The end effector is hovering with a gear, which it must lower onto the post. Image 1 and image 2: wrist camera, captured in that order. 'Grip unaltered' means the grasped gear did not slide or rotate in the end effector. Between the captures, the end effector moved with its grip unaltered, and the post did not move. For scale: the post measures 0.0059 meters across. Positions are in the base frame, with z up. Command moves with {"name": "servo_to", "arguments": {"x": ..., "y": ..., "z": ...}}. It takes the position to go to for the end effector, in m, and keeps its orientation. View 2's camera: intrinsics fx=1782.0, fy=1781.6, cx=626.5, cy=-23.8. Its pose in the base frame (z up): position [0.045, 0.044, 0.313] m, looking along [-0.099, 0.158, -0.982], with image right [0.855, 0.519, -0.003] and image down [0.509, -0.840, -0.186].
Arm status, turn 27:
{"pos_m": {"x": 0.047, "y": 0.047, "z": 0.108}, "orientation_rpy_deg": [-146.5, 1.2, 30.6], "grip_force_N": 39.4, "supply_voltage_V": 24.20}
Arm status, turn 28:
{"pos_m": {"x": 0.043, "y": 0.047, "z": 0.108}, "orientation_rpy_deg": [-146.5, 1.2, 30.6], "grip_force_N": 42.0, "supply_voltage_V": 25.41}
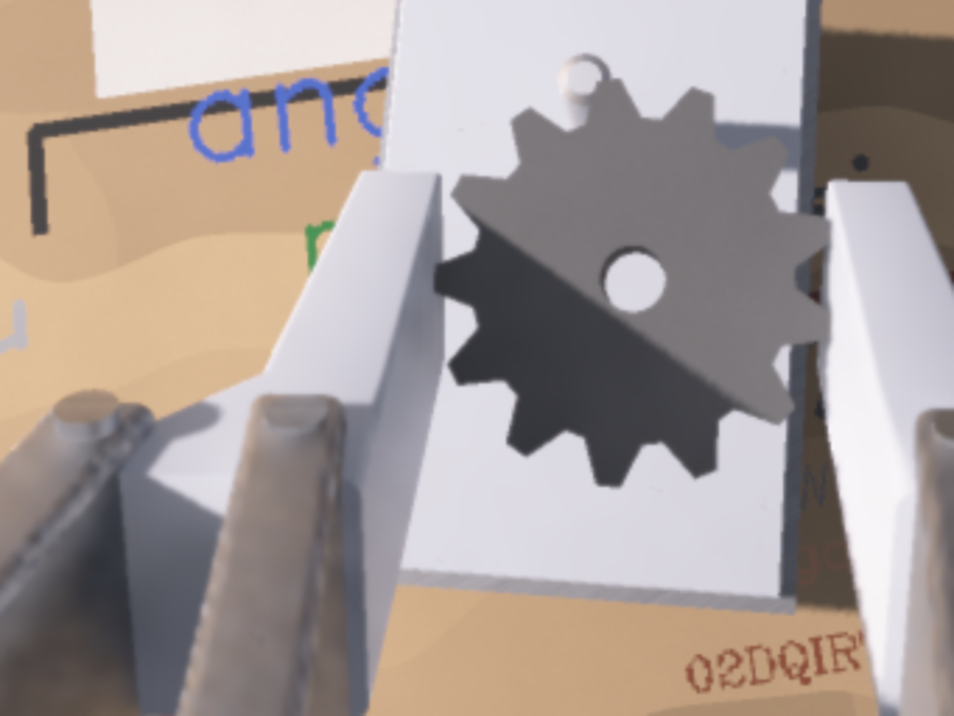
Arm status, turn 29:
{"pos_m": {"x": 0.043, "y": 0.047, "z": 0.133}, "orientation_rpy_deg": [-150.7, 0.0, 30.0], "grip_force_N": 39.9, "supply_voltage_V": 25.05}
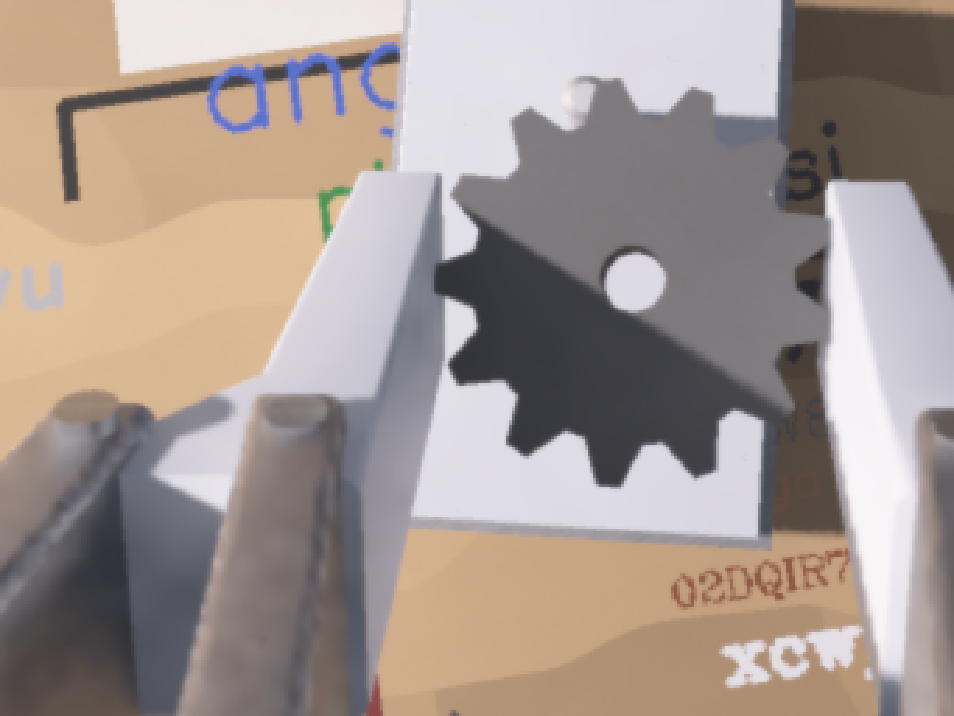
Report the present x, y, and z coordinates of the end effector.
{"x": 0.043, "y": 0.047, "z": 0.133}
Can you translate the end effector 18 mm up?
{"name": "servo_to", "arguments": {"x": 0.043, "y": 0.047, "z": 0.151}}
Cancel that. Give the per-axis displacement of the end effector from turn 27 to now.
{"x": -0.004, "y": 0.000, "z": 0.025}
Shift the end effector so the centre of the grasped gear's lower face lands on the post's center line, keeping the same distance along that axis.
{"name": "servo_to", "arguments": {"x": 0.026, "y": 0.064, "z": 0.133}}
